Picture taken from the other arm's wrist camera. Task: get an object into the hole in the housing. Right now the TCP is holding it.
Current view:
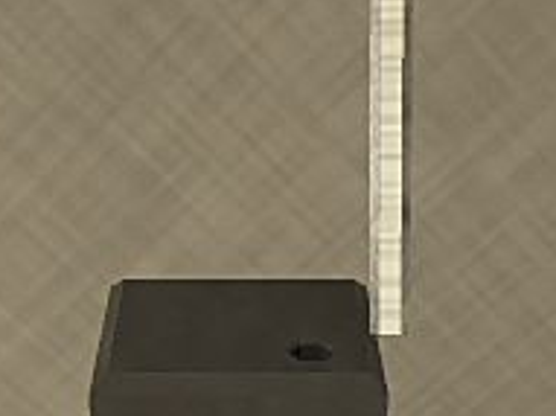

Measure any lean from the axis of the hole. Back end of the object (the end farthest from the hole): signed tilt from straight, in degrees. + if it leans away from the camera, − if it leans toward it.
16°
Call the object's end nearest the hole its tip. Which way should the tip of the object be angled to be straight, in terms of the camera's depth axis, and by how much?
Away from the camera, 16°
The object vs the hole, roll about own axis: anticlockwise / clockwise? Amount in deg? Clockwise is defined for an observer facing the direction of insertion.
Can't tell exactly from this view: probably between 16° clockwise and 19° anticlockwise. I'd look again from closer, or from another side.
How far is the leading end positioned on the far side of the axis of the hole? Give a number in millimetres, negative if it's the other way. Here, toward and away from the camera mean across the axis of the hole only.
-1
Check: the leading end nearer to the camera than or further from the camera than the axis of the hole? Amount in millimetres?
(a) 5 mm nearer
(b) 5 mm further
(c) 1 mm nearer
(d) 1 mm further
c
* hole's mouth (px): (311, 350)
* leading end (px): (389, 334)
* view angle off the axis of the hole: 64°
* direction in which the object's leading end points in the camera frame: [0.02, 0.96, 0.27]
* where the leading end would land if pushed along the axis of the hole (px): (387, 360)
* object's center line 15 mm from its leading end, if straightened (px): (400, 167)
